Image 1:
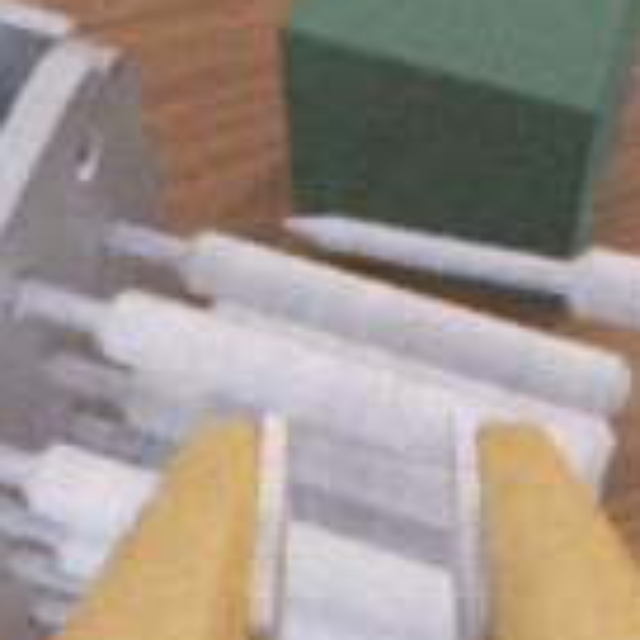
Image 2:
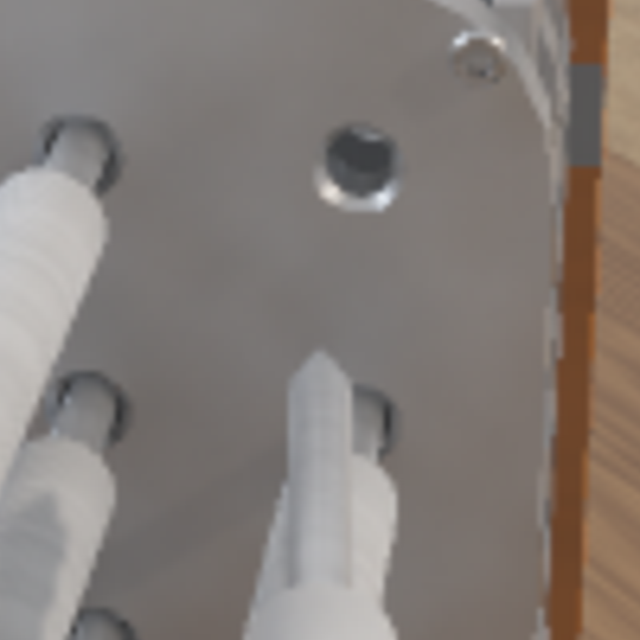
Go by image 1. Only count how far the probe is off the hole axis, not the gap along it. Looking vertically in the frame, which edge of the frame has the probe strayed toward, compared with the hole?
The bottom edge

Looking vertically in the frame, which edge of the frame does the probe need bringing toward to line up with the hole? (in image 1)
The top edge

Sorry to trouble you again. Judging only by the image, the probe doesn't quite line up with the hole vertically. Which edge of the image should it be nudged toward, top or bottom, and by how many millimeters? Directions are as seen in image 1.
Top, 1.0 mm

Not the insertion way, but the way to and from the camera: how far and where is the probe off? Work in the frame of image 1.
2.2 mm too far from the camera

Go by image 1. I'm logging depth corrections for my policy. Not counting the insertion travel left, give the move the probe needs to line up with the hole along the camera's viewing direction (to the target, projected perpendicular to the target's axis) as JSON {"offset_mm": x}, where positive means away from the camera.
{"offset_mm": -2.2}

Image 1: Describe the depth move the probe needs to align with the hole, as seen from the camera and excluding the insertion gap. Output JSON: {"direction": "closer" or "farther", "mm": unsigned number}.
{"direction": "closer", "mm": 2.2}

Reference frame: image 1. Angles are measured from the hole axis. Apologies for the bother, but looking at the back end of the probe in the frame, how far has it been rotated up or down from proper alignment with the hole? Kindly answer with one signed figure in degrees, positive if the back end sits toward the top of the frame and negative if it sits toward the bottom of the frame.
+6°

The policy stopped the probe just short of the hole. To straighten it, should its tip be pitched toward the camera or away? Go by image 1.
Its tip should be pitched away from the camera.

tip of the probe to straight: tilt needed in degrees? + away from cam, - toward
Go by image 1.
+3°

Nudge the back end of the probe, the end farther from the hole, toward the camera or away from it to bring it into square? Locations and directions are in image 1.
Toward the camera
